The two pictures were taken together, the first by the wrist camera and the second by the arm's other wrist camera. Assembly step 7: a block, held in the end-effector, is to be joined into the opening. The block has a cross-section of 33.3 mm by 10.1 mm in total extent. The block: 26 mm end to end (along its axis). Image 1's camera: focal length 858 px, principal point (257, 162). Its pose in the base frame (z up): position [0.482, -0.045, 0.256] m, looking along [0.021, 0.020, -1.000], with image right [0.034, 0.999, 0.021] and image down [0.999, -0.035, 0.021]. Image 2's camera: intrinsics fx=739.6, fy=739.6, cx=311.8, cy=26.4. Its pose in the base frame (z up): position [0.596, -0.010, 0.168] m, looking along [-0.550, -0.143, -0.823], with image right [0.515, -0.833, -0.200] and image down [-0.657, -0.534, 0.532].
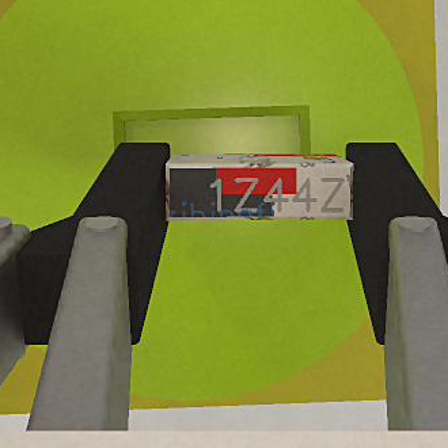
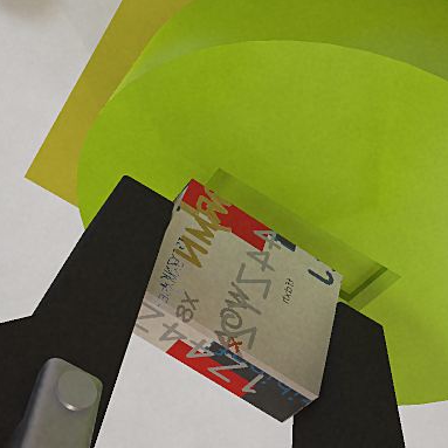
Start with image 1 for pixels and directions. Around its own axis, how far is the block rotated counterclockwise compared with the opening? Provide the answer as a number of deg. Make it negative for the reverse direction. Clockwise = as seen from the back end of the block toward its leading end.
-2

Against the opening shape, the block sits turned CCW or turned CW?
CW

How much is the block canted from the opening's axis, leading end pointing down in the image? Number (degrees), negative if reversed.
-3

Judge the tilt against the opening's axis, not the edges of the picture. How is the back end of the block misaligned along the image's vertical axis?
Tilted down

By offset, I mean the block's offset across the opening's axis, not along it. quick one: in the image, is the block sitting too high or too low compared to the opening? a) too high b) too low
b

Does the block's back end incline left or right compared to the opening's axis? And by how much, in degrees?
Right, 1°

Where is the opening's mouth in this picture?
(212, 152)

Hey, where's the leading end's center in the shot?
(254, 178)

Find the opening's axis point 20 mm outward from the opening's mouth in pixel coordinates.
(209, 153)

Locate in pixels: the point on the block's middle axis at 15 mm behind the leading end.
(257, 185)

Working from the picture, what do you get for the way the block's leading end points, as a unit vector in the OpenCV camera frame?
[-0.04, -0.08, 1.00]

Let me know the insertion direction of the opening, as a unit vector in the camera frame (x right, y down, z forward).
[-0.02, -0.02, 1.00]

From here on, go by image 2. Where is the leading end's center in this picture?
(255, 239)

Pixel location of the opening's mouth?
(287, 247)

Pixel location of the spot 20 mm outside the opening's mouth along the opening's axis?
(262, 335)

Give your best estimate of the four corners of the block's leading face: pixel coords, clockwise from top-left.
(194, 179), (338, 272), (312, 295), (172, 206)

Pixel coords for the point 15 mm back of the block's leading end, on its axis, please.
(232, 304)

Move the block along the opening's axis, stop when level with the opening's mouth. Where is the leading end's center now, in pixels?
(265, 211)

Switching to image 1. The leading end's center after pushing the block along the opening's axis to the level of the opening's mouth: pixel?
(253, 177)

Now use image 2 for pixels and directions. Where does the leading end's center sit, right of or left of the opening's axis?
Left

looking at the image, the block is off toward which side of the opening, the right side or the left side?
the left side
